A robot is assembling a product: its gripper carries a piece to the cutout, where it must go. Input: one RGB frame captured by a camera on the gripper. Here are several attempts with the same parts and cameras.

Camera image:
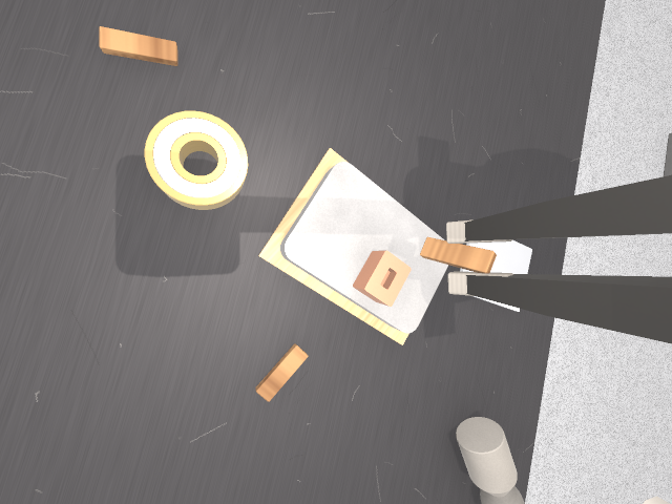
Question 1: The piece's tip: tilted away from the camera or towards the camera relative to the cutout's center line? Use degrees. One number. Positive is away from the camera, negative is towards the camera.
-22
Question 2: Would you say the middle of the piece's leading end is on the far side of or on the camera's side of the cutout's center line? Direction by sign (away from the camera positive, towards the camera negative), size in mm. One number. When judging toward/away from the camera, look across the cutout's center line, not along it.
+8.7
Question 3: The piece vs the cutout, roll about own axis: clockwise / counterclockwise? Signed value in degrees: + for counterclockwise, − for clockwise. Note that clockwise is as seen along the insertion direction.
+10

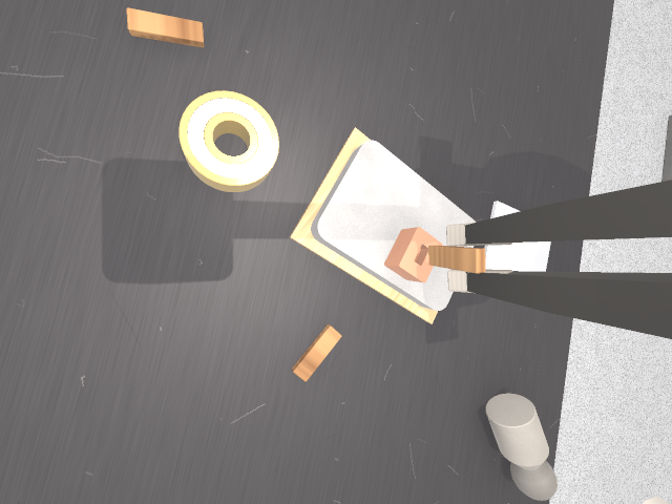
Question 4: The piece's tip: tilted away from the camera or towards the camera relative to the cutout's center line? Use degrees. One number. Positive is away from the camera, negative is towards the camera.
+2
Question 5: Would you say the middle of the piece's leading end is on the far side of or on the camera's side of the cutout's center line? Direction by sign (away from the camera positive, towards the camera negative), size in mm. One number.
0.0
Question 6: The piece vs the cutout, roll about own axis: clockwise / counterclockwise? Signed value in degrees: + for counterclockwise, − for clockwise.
+35

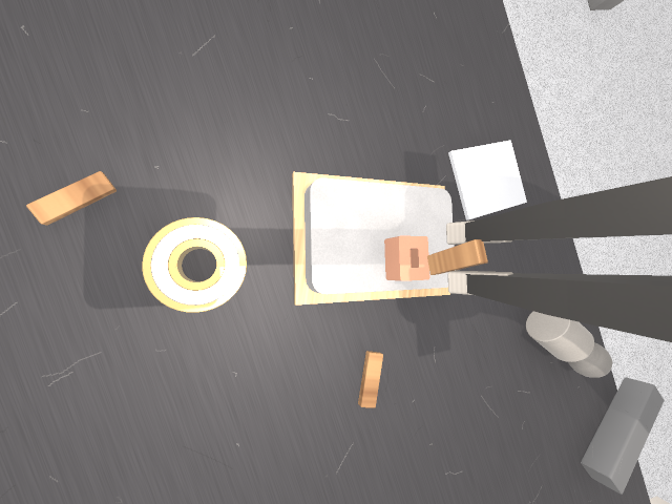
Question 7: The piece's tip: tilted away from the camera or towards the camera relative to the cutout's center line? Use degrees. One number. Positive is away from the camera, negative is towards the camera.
0
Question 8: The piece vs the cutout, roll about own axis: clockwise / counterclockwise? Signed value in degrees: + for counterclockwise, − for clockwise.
+2

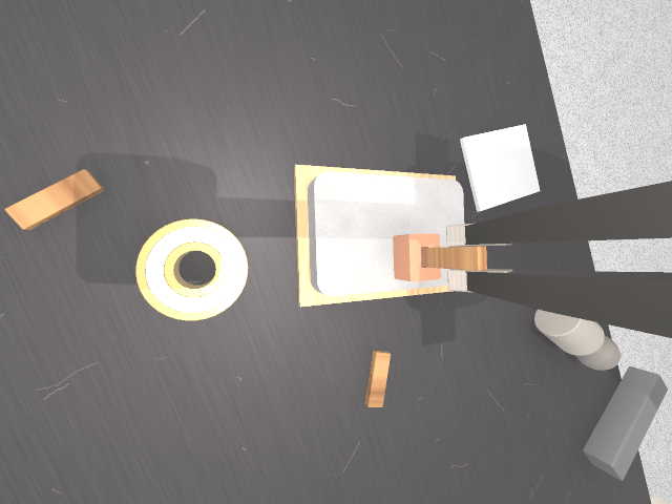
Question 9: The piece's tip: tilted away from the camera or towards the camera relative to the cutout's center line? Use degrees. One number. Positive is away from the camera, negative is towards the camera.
0
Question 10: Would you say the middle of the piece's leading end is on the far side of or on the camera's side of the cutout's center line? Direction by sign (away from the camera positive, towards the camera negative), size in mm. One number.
0.0
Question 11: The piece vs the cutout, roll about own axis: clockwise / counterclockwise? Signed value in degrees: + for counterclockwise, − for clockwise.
0

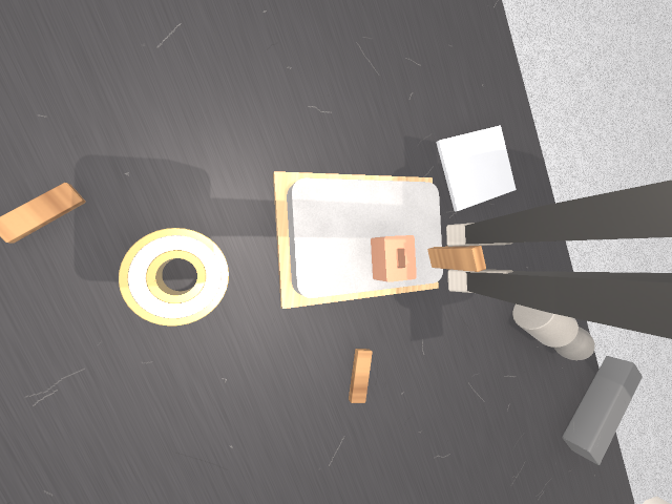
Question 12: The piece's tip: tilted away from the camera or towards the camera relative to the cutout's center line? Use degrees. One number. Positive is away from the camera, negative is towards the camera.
+6
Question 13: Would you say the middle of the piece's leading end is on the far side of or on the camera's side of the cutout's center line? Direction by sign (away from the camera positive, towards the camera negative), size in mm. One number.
+7.8
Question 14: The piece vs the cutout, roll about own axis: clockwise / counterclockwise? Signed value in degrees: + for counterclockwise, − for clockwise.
+11

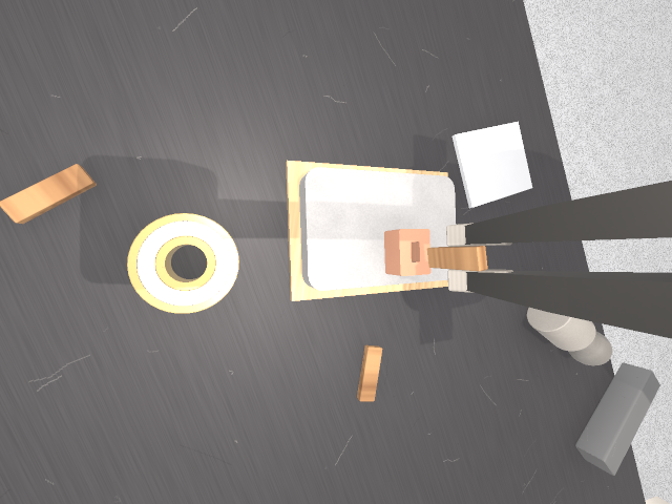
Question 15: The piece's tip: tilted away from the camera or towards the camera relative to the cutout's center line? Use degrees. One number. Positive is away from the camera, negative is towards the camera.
0
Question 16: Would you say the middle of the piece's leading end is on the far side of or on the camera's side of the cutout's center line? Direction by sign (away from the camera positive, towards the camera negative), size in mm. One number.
+3.3
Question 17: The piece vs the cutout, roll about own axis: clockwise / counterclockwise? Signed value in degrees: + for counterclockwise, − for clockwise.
+6

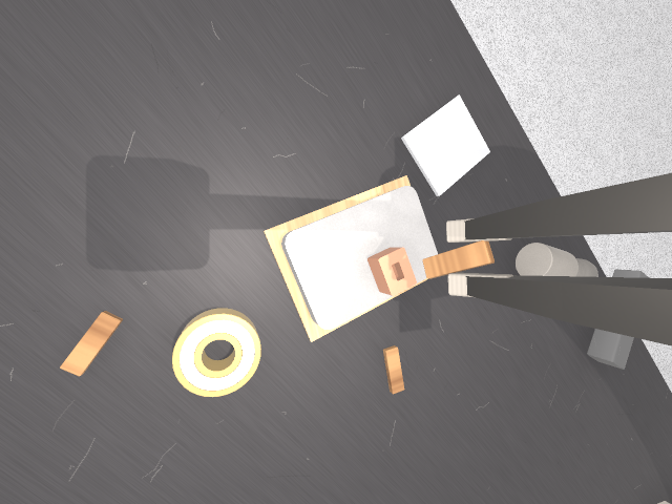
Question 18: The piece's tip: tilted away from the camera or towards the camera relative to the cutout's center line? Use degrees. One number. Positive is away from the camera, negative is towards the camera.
-15
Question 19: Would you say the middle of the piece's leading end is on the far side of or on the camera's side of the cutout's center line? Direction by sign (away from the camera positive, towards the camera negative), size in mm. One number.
-2.9
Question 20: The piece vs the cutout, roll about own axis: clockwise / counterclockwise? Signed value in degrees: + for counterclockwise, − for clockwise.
-21

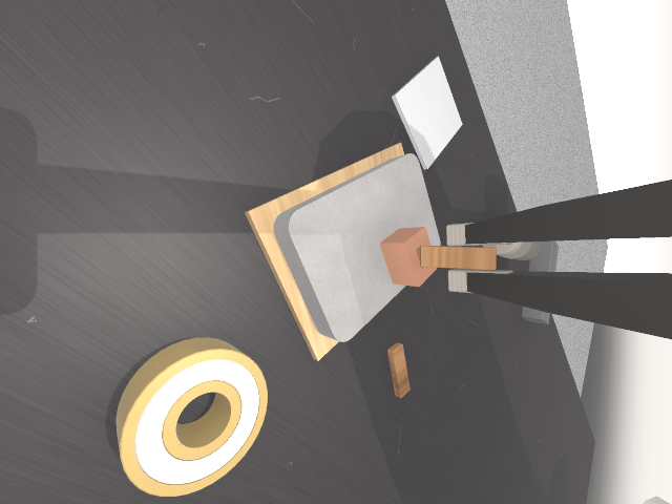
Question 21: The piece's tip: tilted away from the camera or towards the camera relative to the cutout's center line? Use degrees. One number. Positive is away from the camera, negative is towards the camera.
-26
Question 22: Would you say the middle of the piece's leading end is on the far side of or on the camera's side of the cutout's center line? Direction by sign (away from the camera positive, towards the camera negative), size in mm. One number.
-2.9
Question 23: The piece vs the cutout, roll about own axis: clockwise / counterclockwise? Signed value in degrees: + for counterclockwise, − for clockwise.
-25
